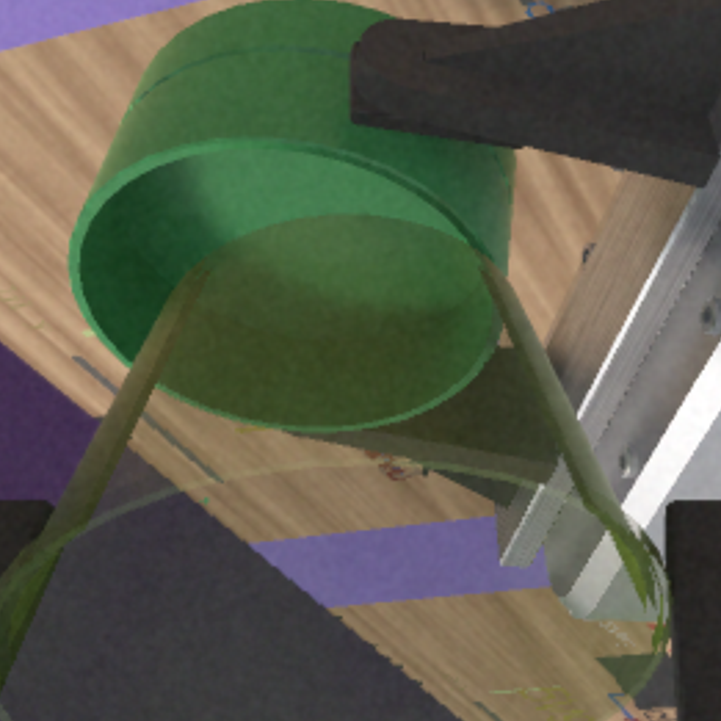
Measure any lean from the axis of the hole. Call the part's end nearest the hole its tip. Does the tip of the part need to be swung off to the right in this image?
Yes.

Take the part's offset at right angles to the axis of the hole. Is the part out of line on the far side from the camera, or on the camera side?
On the camera side, 8 mm.

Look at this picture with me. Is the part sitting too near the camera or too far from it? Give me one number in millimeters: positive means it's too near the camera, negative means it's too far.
+8 mm

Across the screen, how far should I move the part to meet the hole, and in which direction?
8 mm to the left
